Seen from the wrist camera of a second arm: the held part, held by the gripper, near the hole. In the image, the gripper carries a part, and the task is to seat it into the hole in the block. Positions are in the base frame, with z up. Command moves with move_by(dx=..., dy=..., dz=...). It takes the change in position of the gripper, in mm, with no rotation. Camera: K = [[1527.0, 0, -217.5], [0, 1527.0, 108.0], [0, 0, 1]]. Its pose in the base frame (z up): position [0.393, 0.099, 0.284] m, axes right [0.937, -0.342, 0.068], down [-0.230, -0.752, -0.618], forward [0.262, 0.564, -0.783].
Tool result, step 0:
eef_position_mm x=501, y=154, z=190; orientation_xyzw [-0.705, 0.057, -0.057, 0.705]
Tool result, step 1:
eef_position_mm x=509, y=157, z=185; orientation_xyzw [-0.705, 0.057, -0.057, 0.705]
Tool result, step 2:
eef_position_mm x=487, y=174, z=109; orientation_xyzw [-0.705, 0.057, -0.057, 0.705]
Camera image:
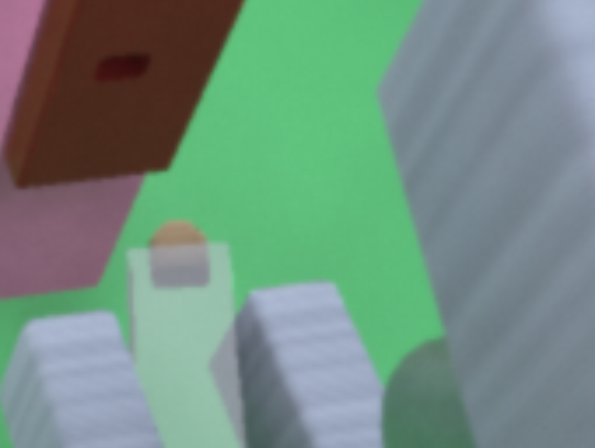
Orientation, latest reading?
[-0.705, 0.057, -0.057, 0.705]
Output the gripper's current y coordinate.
174 mm
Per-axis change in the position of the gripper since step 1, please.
x=-22, y=17, z=-76
